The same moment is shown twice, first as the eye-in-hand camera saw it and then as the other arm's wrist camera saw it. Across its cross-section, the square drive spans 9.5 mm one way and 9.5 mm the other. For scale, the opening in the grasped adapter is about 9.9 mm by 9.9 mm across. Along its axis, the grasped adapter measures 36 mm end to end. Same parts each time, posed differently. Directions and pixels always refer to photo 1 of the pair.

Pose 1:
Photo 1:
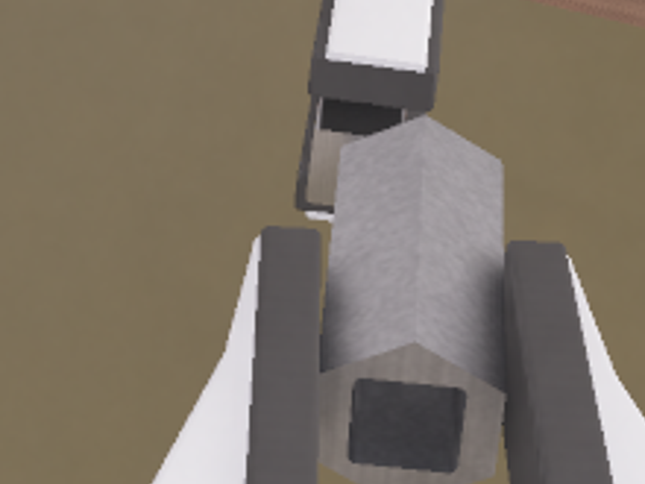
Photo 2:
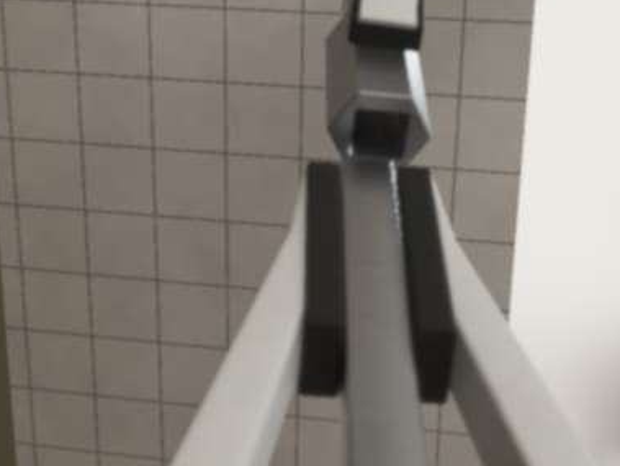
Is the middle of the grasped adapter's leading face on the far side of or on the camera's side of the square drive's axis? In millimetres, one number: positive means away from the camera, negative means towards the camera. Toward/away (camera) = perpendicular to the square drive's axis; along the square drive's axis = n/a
-2.2
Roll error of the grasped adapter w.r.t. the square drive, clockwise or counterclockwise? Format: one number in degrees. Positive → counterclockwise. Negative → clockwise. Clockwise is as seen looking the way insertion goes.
+3
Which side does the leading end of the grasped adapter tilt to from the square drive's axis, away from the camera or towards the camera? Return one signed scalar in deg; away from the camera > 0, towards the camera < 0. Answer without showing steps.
0
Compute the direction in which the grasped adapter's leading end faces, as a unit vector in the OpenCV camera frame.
[0.11, -0.51, 0.86]

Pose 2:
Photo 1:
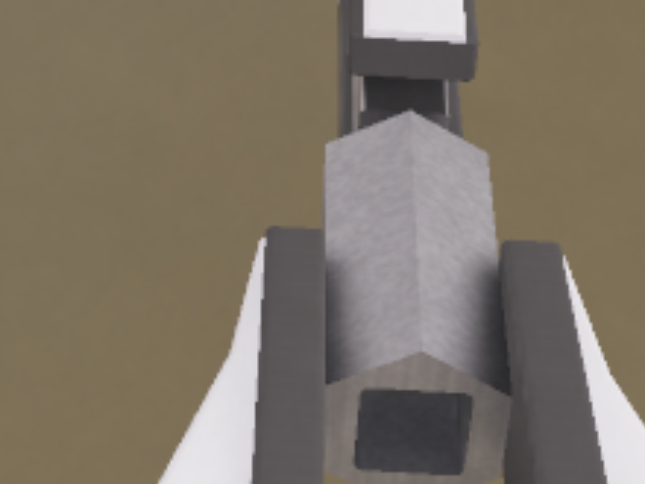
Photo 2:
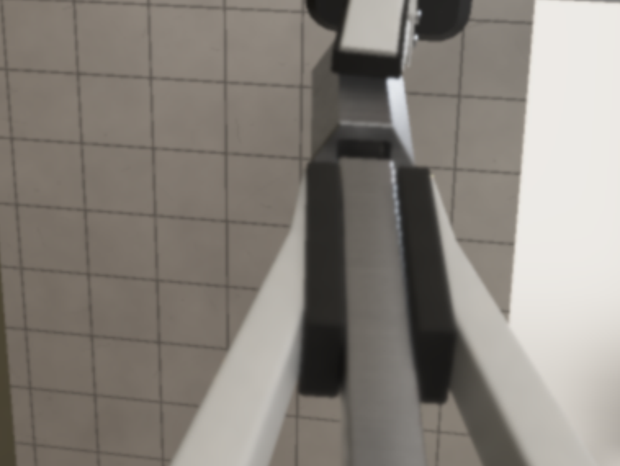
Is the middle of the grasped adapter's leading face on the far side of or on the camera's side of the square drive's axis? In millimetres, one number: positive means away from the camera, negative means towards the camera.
0.0
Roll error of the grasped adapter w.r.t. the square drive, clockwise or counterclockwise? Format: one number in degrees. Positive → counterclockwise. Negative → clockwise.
0
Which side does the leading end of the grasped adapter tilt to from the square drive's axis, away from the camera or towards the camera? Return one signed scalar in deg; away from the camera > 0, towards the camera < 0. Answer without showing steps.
0
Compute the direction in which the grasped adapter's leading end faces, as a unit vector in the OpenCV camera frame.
[0.05, -0.54, 0.84]

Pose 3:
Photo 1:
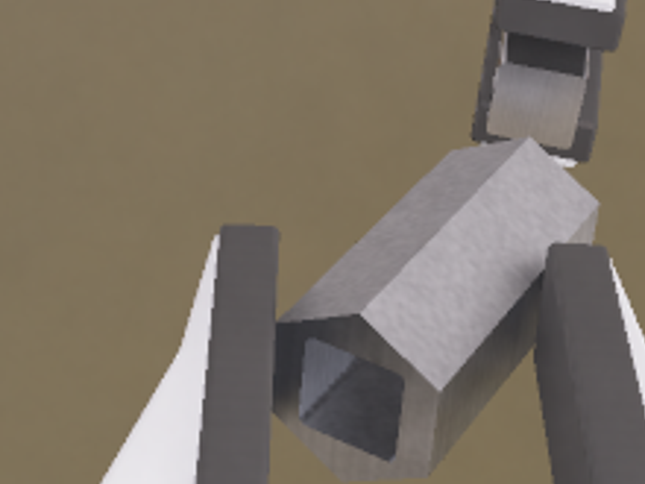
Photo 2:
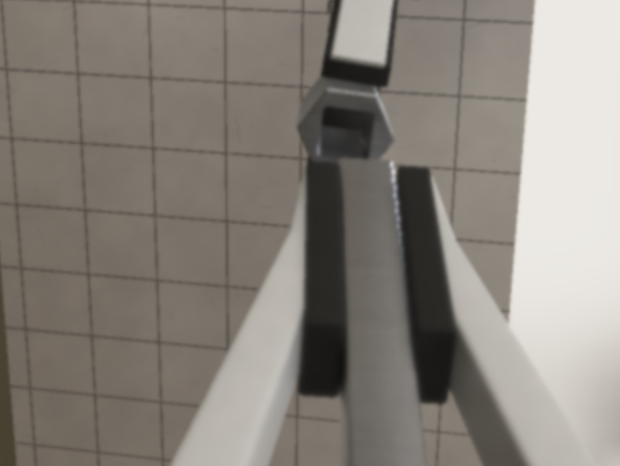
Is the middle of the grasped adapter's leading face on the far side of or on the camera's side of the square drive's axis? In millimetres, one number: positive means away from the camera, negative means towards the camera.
+2.8
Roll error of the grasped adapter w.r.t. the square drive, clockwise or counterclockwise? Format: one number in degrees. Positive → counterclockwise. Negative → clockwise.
+4
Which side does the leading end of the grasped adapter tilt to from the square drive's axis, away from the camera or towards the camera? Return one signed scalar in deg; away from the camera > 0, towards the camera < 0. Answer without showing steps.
+3
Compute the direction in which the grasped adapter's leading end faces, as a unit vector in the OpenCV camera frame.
[0.52, -0.39, 0.76]

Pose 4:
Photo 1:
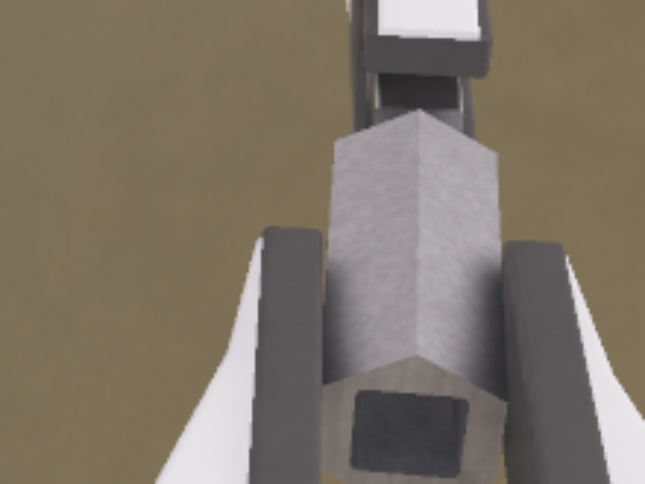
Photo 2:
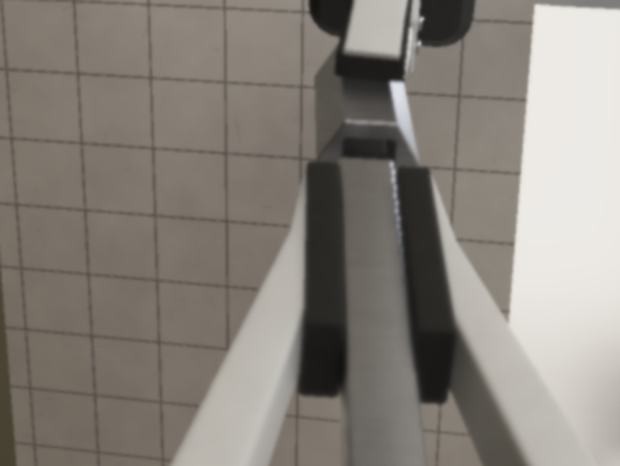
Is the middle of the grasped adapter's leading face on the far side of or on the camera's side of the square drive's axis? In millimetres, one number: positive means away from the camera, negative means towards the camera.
-1.2
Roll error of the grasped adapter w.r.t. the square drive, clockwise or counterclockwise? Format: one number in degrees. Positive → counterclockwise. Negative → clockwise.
0
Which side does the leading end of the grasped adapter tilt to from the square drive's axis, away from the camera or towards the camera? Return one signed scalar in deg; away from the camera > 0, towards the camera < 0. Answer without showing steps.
0
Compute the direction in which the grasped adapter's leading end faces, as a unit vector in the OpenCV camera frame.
[0.08, -0.55, 0.83]
